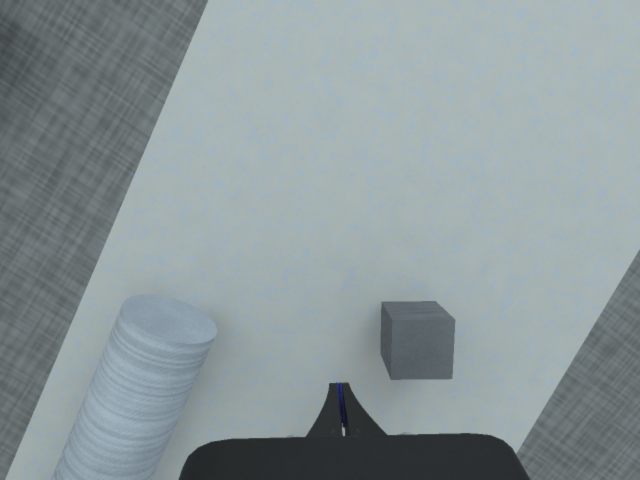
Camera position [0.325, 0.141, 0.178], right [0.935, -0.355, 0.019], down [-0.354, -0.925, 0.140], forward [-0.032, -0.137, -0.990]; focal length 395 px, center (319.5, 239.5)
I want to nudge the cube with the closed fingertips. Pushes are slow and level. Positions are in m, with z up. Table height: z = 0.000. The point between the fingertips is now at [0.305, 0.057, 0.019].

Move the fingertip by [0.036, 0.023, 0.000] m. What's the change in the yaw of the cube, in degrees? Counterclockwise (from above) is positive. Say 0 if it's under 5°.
-29

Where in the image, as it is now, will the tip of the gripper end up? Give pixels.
[400, 308]
